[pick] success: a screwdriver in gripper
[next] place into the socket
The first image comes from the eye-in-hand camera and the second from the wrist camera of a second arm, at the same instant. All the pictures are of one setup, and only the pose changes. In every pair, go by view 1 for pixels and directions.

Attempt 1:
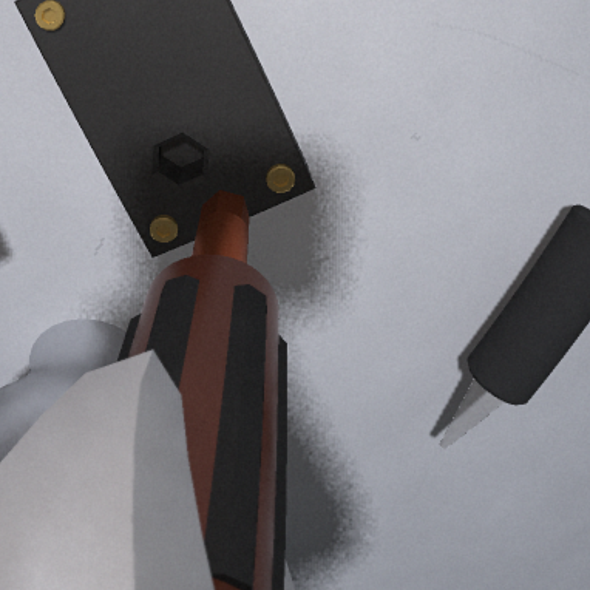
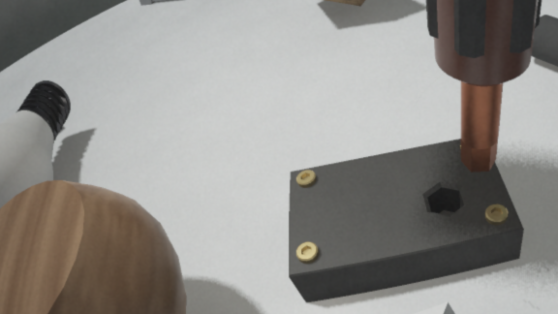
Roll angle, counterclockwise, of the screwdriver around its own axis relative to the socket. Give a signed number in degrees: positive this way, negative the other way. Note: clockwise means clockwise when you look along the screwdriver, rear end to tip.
19.7
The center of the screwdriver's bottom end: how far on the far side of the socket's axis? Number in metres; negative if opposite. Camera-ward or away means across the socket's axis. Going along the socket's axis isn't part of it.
0.0070
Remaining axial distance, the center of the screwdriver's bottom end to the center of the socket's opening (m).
0.0064 m

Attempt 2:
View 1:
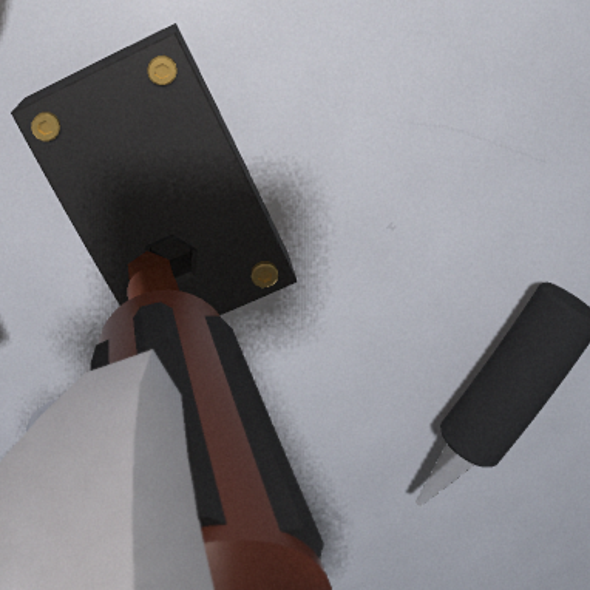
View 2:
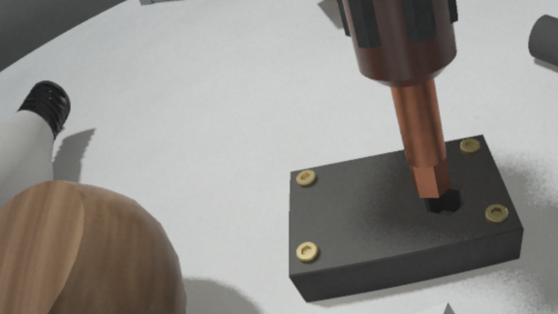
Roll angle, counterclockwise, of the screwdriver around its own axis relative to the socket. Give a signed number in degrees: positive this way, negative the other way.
9.0
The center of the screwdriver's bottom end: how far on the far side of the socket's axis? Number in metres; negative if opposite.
-0.0015
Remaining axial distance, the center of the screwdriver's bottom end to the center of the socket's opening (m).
0.0084 m

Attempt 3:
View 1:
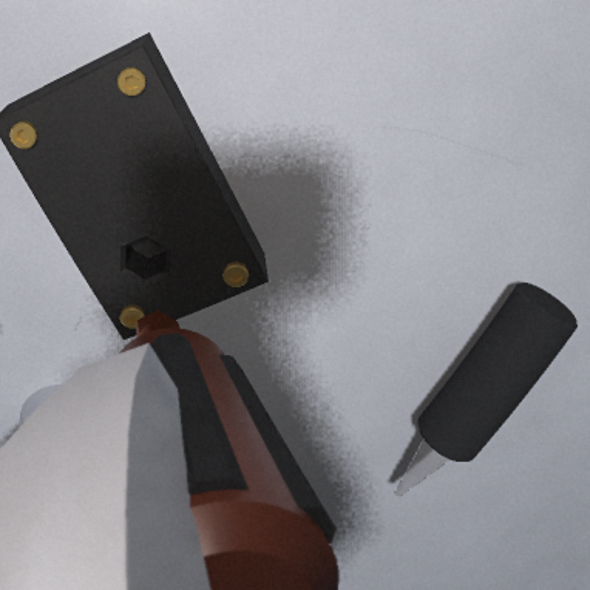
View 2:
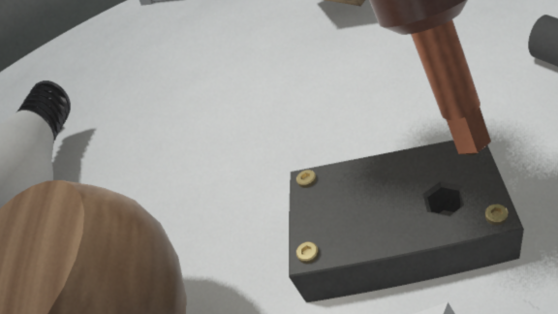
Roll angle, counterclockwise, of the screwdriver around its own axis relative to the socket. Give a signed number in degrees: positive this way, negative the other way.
-0.9
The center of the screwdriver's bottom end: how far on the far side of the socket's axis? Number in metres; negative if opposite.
0.0063
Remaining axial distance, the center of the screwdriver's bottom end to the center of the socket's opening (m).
0.0172 m

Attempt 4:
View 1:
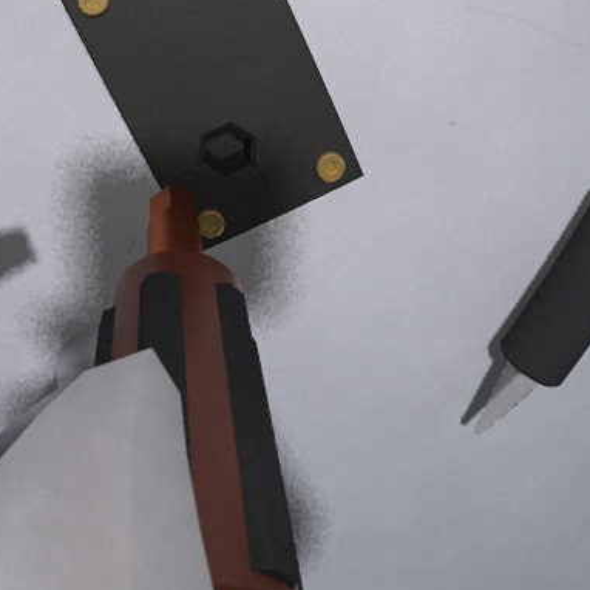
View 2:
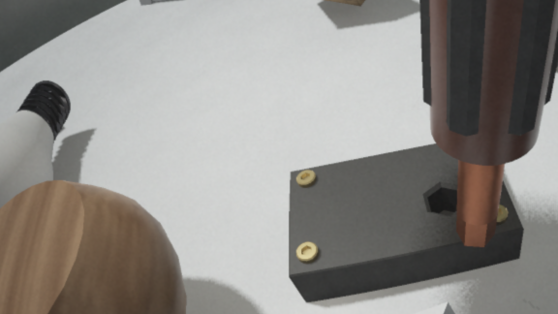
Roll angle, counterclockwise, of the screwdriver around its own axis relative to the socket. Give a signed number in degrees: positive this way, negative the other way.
11.1
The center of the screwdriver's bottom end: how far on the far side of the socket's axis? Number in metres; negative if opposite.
0.0083
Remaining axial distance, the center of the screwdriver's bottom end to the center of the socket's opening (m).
0.0012 m

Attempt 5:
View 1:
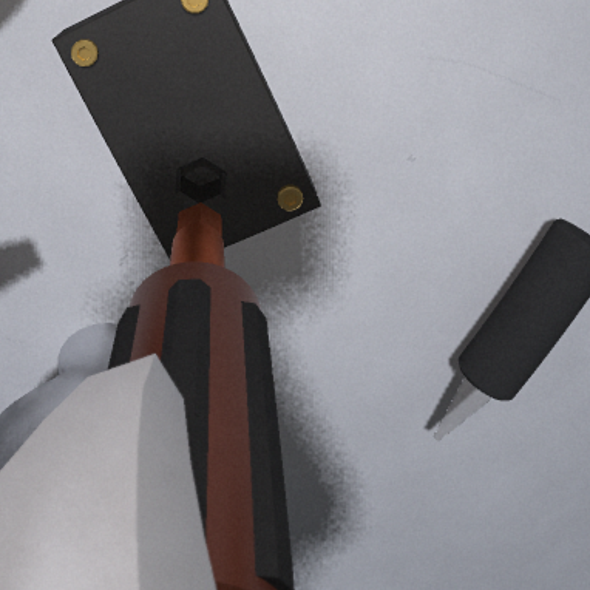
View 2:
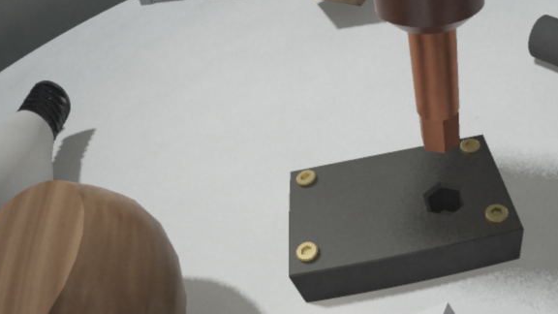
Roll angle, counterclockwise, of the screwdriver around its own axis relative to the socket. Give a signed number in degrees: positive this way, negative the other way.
0.0
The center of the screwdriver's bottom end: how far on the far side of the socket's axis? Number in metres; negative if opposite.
0.0000
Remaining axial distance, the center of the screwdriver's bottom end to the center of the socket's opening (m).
0.0205 m

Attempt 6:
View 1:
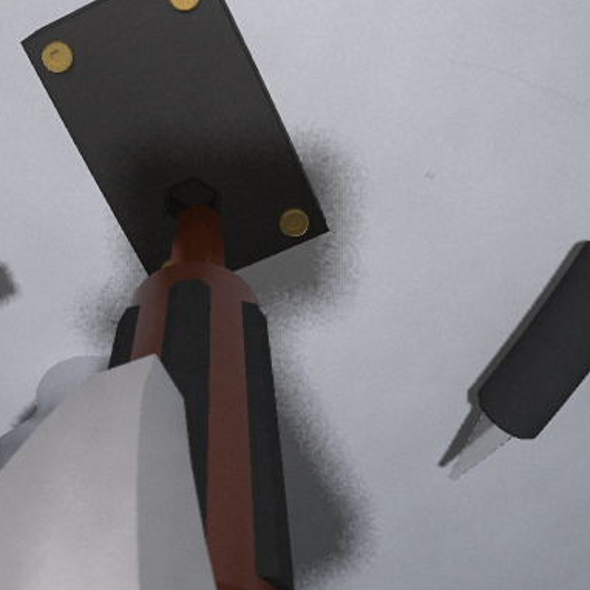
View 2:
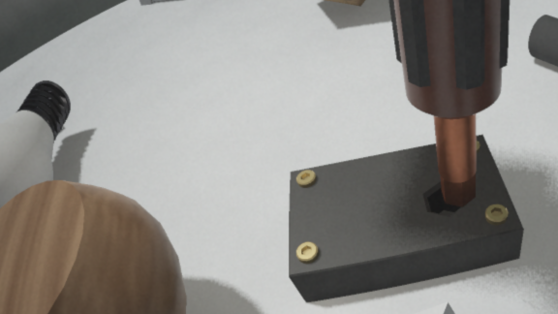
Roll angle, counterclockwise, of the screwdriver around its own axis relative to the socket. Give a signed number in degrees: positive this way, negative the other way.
0.0
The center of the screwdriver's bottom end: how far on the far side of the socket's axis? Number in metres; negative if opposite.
0.0032
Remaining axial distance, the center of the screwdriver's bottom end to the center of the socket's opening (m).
0.0006 m
